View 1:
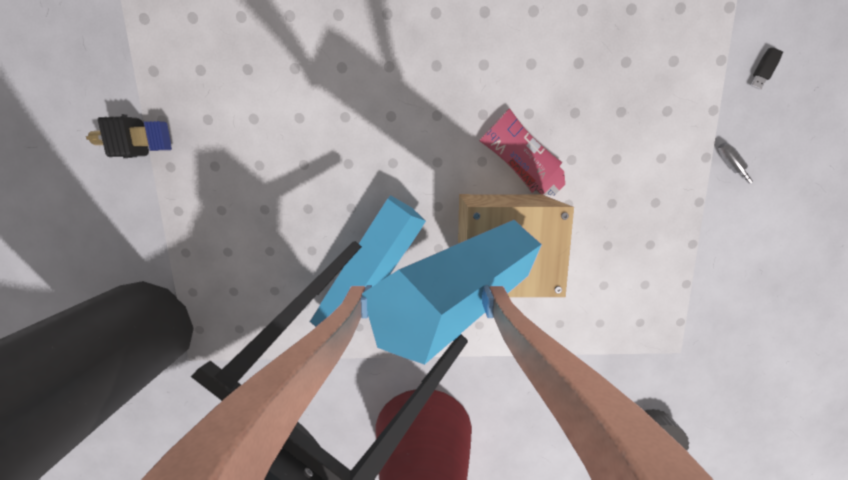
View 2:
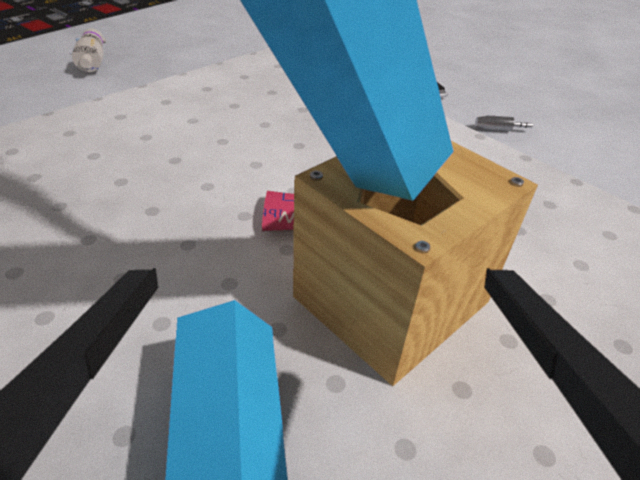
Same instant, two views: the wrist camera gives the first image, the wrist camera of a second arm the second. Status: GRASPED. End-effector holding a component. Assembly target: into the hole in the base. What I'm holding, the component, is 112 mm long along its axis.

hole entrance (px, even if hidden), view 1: (506, 255)
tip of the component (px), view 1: (512, 249)
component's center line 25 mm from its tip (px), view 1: (496, 259)
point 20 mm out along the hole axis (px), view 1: (514, 265)
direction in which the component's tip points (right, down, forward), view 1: [0.54, -0.19, 0.82]
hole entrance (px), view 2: (407, 189)
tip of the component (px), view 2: (399, 156)
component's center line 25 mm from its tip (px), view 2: (380, 111)
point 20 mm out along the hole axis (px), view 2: (417, 138)
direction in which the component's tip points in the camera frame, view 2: [0.36, 0.39, 0.85]
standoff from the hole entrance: 9.4 mm
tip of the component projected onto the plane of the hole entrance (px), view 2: (395, 179)
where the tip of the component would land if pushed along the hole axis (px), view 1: (509, 245)

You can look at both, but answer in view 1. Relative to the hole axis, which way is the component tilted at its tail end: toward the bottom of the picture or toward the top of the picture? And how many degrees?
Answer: 0°

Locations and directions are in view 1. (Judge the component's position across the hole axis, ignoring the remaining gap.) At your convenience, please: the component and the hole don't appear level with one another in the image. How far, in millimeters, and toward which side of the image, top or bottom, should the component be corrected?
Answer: Toward the bottom, 6.3 mm

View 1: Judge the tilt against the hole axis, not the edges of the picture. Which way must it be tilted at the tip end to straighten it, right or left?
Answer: left

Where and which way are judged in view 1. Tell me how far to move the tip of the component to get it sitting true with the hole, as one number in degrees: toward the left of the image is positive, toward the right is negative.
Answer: 33°
